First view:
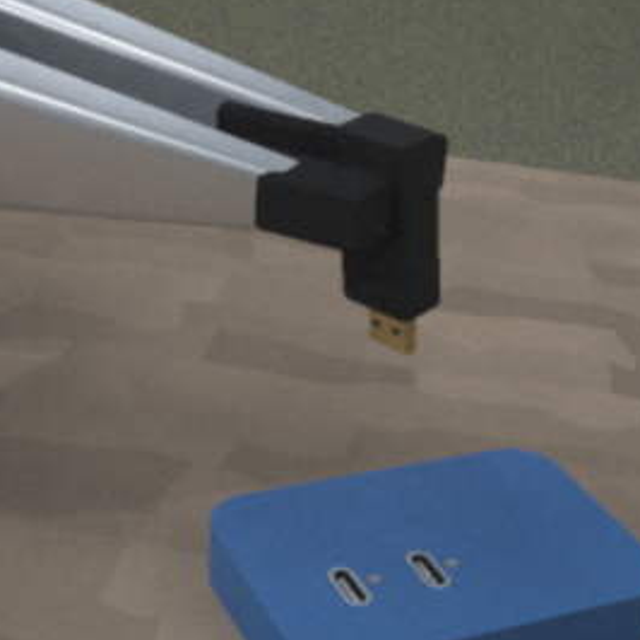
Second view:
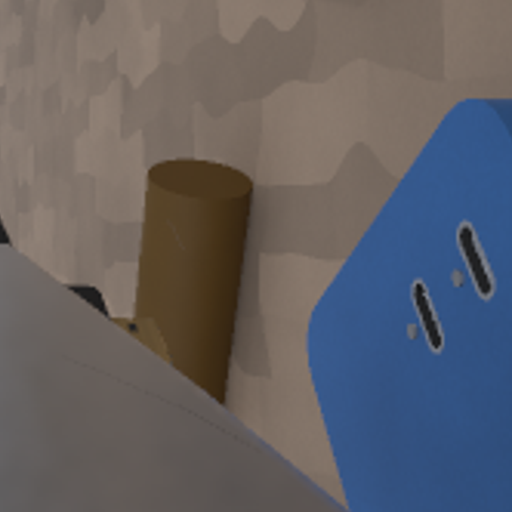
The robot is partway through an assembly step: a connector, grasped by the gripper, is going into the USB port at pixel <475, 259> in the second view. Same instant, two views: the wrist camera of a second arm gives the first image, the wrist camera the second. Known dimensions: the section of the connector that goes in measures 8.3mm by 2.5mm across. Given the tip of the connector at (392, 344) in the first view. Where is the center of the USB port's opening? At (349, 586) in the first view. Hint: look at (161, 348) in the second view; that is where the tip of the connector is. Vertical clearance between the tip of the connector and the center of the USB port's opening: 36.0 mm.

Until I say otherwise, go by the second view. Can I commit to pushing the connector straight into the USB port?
Not yet. Swing the connector's tail end 4 deg down in the image and 7 deg away from the camera, pivoting on its tip. Roll it 20 deg clockwise, as seen from its tail end. Shift the connector 10 mm up in the image and 3 mm toward the camera. Then slide it straight in.
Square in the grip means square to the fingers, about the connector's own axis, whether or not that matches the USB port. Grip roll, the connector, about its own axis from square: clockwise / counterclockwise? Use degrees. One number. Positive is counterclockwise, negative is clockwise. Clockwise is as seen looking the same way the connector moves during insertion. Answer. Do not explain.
-20
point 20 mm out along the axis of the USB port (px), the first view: (361, 473)
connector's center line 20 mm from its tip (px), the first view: (388, 215)
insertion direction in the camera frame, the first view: [-0.09, 0.85, 0.53]
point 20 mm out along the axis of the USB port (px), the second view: (302, 260)
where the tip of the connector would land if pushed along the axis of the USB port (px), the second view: (471, 348)
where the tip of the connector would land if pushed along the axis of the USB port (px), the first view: (370, 550)
